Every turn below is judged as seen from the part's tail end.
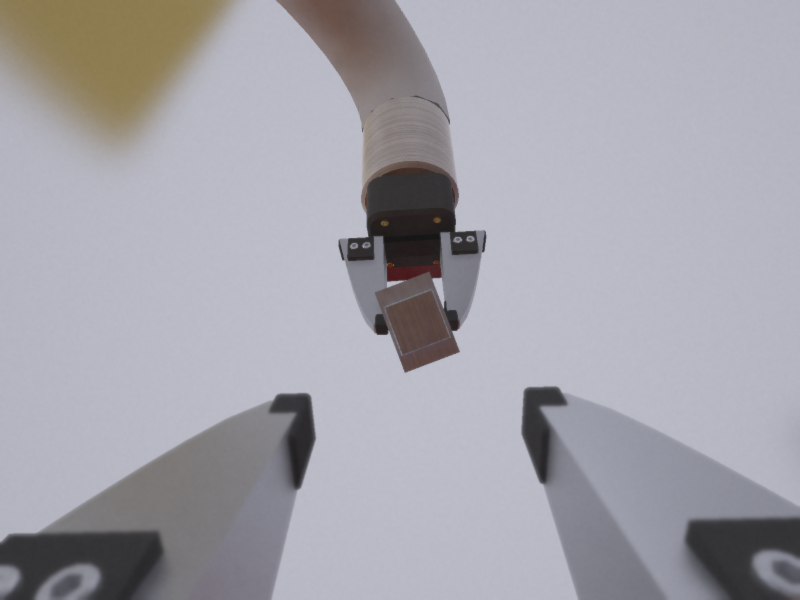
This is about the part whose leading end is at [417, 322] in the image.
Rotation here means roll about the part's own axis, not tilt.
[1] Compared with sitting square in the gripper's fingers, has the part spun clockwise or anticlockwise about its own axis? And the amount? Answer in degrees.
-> 18° clockwise
